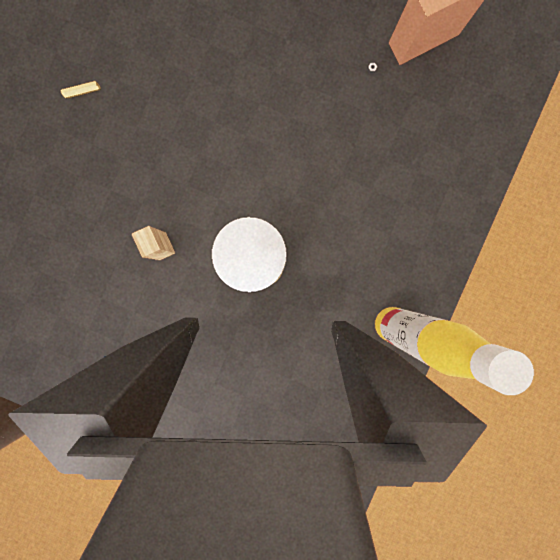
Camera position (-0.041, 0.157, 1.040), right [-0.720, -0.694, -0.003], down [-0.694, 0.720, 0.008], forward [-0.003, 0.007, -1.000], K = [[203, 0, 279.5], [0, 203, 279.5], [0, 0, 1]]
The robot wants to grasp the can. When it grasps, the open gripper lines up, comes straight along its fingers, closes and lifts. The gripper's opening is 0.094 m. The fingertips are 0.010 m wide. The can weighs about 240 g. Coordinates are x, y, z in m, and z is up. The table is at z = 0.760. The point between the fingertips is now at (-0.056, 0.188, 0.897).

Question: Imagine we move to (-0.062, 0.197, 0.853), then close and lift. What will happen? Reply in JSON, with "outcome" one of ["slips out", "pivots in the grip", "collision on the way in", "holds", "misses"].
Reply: {"outcome": "misses"}

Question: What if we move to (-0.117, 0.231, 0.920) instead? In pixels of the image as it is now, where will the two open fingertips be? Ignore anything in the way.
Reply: (208, 453) and (365, 457)

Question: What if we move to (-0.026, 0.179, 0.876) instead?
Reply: (190, 283) and (306, 286)

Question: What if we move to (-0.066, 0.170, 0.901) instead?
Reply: (225, 315) and (361, 318)

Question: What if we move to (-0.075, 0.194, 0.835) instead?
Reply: (233, 326) and (326, 328)

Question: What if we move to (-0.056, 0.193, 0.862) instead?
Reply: (211, 318) and (318, 320)

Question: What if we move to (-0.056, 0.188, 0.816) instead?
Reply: (228, 307) and (313, 308)

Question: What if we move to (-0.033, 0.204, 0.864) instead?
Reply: (182, 309) and (290, 311)

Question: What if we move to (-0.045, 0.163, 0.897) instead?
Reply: (212, 286) and (345, 289)
